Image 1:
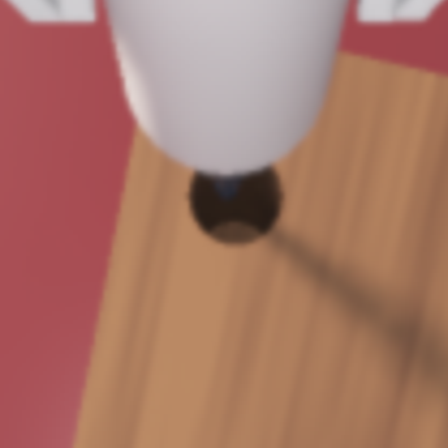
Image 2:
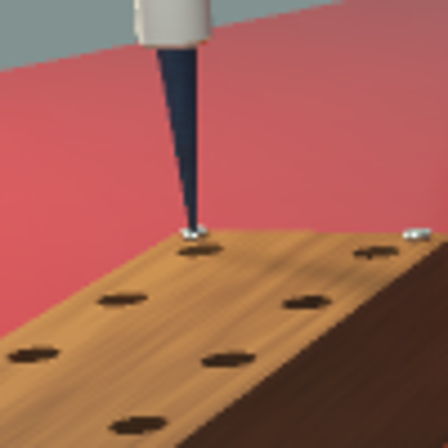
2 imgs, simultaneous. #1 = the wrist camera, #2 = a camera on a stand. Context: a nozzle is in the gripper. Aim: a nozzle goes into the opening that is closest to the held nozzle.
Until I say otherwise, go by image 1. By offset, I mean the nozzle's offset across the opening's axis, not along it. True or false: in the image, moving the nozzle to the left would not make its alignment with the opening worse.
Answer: False
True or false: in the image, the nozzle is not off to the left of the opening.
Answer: False
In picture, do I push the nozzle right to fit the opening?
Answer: Yes
